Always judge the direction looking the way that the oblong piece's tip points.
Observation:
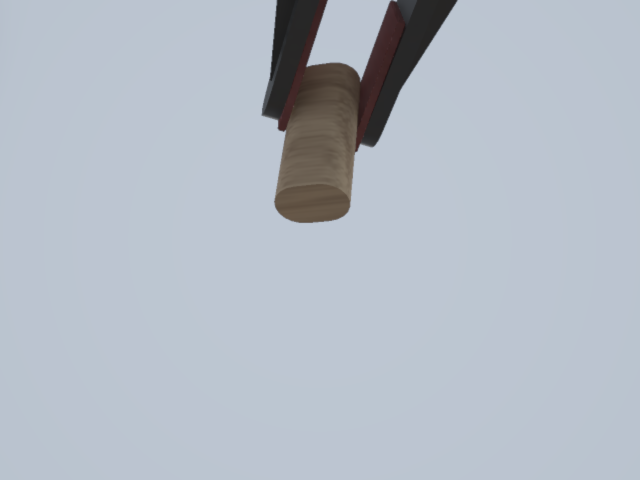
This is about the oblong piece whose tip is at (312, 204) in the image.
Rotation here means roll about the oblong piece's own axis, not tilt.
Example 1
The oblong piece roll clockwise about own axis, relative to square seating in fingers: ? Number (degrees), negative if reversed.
31.1

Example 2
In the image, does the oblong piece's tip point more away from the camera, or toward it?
Toward
